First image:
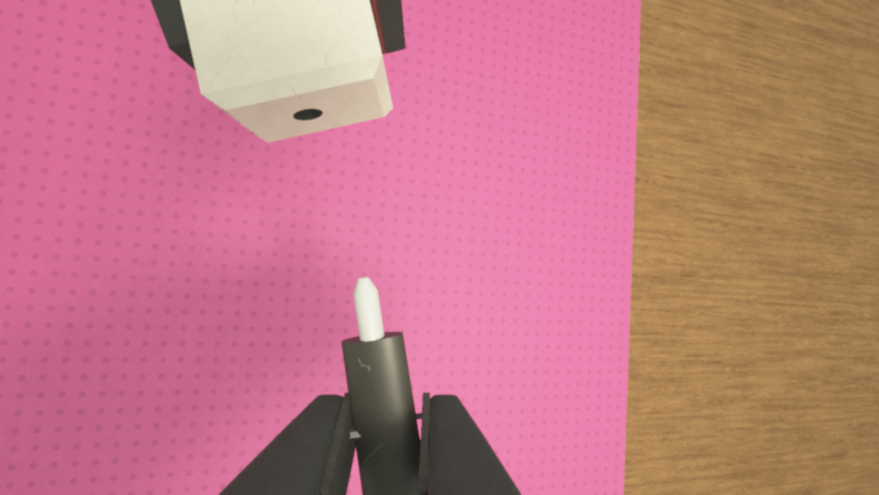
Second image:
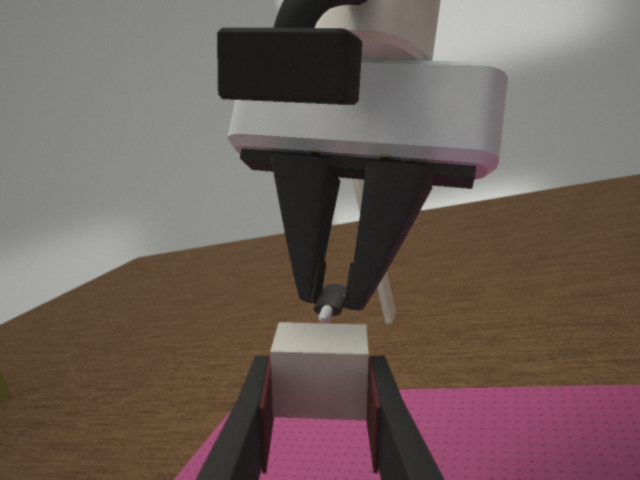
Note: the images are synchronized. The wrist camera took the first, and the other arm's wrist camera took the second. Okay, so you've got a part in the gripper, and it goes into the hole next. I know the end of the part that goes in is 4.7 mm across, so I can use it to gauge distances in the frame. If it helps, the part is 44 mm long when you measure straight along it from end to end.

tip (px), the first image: (363, 277)
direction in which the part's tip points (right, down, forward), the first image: [-0.13, -0.99, -0.09]
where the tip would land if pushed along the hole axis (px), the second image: (318, 361)
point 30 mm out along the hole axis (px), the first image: (344, 273)
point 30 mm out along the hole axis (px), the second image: (329, 311)
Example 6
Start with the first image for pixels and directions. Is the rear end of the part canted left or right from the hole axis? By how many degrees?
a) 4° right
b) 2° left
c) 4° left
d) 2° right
c
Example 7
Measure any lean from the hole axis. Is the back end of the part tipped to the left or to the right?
left
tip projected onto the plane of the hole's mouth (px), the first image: (326, 120)
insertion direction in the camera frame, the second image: [-0.06, 0.30, -0.95]
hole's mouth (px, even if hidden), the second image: (326, 350)
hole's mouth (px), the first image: (308, 114)
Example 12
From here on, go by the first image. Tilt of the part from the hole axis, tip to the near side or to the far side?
near side
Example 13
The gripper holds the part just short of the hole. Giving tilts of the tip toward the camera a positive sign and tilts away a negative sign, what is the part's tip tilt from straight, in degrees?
+7°
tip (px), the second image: (323, 320)
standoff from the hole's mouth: 0.0316 m
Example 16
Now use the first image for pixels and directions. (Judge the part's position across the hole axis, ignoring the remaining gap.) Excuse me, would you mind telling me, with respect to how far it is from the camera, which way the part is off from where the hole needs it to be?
Too far from the camera
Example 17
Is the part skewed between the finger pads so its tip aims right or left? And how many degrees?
left, 8°
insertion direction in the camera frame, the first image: [-0.23, -0.97, 0.03]
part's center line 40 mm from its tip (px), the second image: (335, 291)
